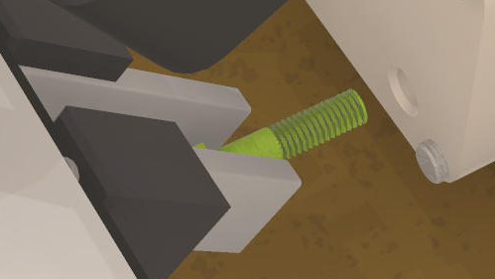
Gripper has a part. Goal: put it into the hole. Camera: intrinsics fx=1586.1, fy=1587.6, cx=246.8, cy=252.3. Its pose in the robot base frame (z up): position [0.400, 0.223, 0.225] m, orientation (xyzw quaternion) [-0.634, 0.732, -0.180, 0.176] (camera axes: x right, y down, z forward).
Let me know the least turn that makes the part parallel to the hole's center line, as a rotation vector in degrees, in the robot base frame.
[-1, 0, 1]

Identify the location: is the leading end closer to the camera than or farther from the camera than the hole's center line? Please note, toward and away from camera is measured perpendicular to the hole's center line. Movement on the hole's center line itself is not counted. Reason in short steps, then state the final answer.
Leading end at (358, 105), hole at (402, 90)
Gap along the axis ≈ 6.9 mm
Pushed straight in, it lands at (397, 86)
Its miss has a component of 3.4 px farther from the camera
Scale that way ≈ 2.23 px/mm
Offset = 3.4 / 2.23 = 1.5 mm
Answer: Farther

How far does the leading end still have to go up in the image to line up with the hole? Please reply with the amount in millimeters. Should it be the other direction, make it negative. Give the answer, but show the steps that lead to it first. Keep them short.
Leading end at (358, 105), hole at (402, 90)
Gap along the axis ≈ 6.9 mm
Pushed straight in, it lands at (397, 86)
Its miss has a component of 5.3 px up in the image
Scale that way ≈ 6.53 px/mm
Offset = 5.3 / 6.53 = 0.8 mm
Answer: -0.8

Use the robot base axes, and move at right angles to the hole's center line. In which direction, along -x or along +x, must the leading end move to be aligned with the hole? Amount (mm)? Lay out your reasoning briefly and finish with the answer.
Move down in the image ≈ 0.8 mm, along [-0.81, -0.31, -0.49]
Move farther from the camera ≈ -1.5 mm, along [0.46, 0.18, -0.87]
x: 0.8 × -0.81 + -1.5 × 0.46 = -1.3 mm
Answer: 1.3 mm -x

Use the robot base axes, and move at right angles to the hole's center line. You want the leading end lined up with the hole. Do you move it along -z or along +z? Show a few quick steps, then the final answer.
Move down in the image ≈ 0.8 mm, along [-0.81, -0.31, -0.49]
Move farther from the camera ≈ -1.5 mm, along [0.46, 0.18, -0.87]
z: 0.8 × -0.49 + -1.5 × -0.87 = 0.9 mm
Answer: +z

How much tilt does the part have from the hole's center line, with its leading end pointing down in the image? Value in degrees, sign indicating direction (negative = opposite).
+1

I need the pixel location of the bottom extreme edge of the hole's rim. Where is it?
(412, 110)

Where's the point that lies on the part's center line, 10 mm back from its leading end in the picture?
(301, 131)

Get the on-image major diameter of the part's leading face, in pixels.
37

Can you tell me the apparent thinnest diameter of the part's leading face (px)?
12

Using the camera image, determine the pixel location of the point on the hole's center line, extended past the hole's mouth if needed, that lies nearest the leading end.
(363, 109)
